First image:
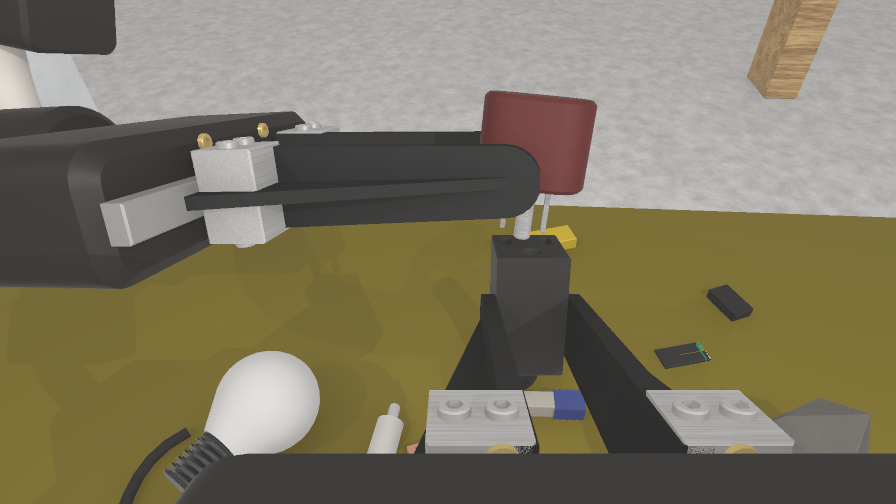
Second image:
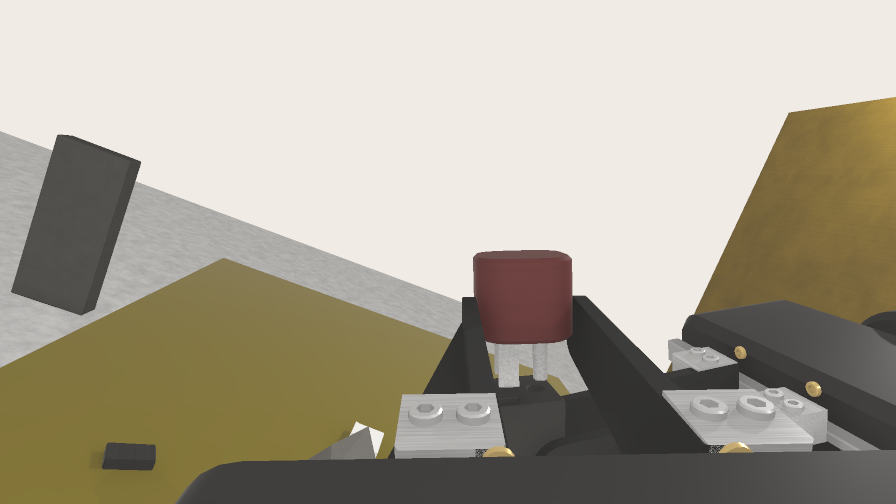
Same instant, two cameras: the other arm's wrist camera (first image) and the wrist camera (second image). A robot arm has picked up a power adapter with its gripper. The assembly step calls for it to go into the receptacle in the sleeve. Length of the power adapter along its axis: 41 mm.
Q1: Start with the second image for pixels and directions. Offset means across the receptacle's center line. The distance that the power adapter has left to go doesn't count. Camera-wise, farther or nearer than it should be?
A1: Nearer

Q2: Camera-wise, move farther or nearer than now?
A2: Farther

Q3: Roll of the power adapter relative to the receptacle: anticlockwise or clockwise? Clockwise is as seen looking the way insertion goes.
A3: Clockwise

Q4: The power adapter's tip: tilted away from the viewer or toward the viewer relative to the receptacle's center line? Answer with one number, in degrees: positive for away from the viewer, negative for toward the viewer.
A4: -5

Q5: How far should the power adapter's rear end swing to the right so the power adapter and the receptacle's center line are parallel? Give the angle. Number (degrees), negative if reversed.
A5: +1
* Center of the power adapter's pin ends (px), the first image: (521, 232)
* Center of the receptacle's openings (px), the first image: (528, 245)
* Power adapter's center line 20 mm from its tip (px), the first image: (530, 168)
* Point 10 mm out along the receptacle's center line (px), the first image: (530, 214)
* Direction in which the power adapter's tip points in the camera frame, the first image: [-0.09, 0.94, 0.33]
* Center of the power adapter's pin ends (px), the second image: (522, 379)
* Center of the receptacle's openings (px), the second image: (518, 389)
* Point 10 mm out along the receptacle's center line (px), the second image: (518, 361)
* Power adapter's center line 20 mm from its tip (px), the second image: (521, 319)
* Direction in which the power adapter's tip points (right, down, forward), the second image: [0.03, 1.00, 0.09]
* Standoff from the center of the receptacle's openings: 4.4 mm
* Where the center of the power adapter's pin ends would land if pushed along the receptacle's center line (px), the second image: (522, 392)
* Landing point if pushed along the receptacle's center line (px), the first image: (521, 246)

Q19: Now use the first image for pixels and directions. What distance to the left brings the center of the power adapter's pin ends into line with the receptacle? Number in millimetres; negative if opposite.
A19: -2.3

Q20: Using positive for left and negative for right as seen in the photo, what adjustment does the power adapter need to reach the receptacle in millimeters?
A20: -2.3 mm

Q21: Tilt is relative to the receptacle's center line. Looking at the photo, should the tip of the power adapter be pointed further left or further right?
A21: It should be pointed further right.

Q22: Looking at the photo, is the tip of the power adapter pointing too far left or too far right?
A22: It's pointing too far left.
